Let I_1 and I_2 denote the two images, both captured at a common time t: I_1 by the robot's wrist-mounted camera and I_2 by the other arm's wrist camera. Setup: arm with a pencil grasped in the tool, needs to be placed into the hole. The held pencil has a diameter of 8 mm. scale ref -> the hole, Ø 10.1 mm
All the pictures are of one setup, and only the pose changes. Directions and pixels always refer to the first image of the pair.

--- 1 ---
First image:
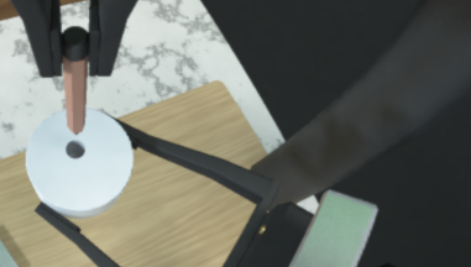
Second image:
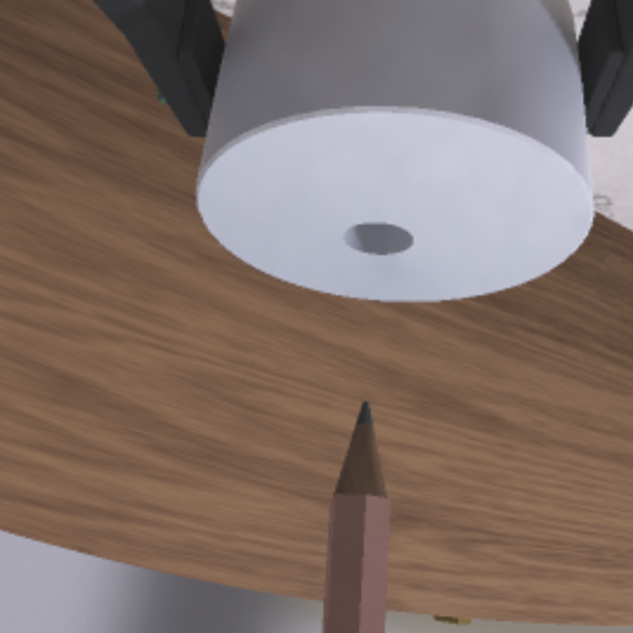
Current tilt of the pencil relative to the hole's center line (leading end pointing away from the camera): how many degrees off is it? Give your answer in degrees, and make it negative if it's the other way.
0.3
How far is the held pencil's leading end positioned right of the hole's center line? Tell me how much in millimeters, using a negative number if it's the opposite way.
0.6
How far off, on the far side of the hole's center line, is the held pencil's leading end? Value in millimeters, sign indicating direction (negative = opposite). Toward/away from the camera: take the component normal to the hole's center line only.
0.0
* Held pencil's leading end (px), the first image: (76, 134)

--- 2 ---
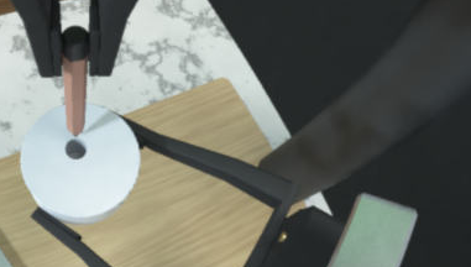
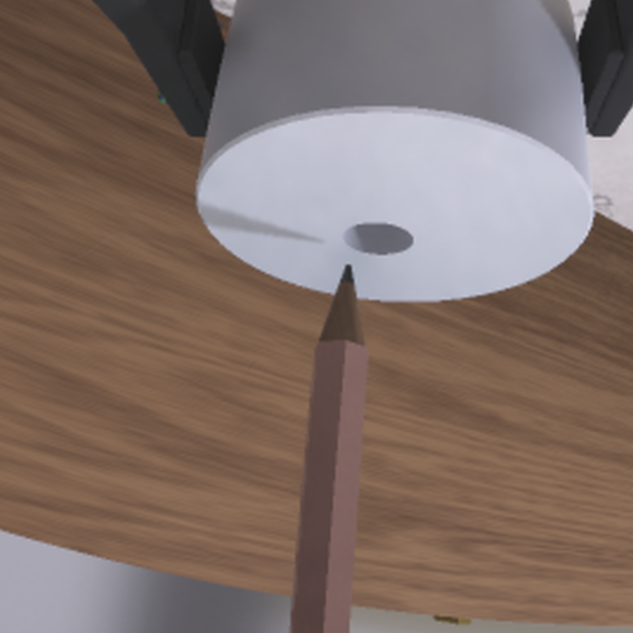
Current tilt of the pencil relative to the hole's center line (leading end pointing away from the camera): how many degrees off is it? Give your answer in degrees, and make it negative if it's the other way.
-0.5
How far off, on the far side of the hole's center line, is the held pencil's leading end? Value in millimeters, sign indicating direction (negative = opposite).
5.2
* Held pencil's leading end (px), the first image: (75, 136)

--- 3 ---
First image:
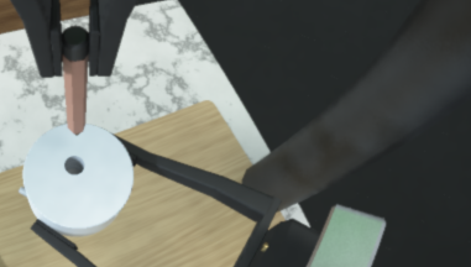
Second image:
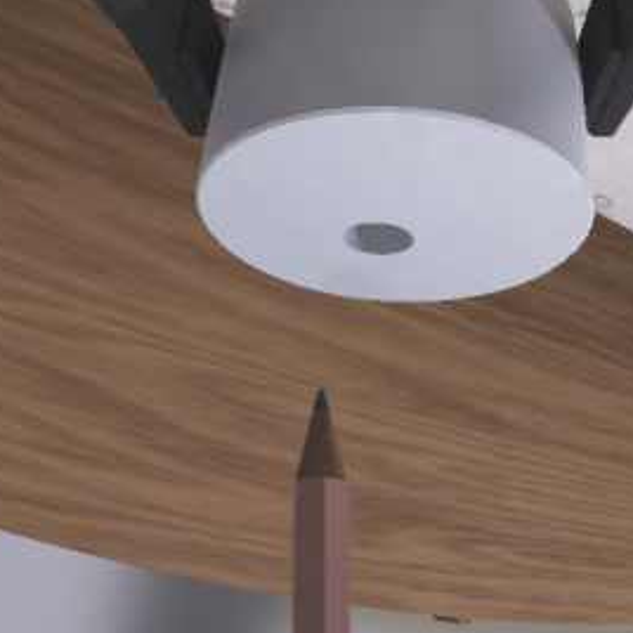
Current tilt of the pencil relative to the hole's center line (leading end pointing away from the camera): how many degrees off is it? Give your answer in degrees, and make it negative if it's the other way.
2.9
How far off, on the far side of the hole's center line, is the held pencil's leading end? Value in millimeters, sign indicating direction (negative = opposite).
8.0
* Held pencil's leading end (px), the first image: (76, 135)

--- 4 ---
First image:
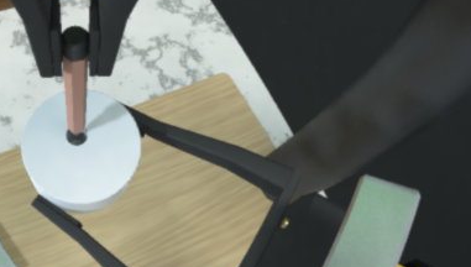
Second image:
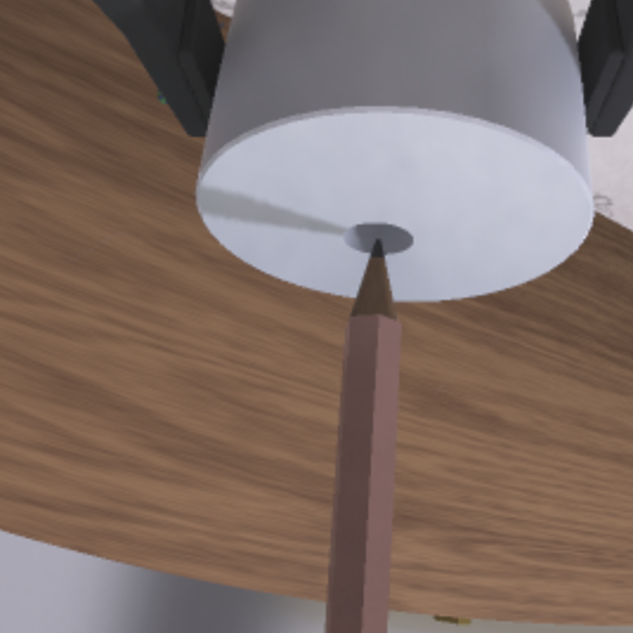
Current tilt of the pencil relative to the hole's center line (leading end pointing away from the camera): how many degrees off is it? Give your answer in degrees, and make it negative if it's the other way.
0.0
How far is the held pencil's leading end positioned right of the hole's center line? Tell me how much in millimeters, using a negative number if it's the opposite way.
0.0
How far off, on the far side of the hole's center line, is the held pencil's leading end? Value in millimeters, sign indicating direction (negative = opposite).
0.0
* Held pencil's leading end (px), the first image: (76, 135)

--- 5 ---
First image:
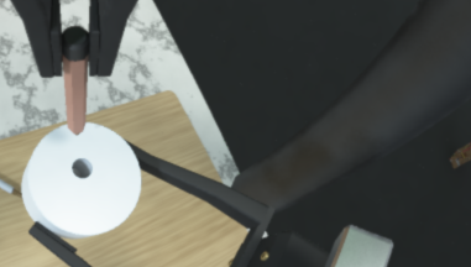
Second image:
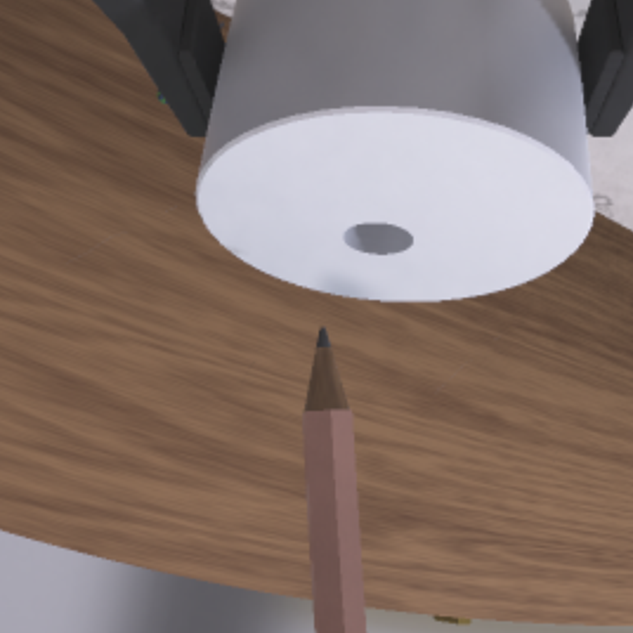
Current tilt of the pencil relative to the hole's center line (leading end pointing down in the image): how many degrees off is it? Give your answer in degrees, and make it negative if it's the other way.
1.2
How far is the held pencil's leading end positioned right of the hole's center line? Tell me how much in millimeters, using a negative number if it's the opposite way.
-4.8
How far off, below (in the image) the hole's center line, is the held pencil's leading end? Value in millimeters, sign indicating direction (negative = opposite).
-13.2
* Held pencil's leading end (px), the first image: (76, 135)
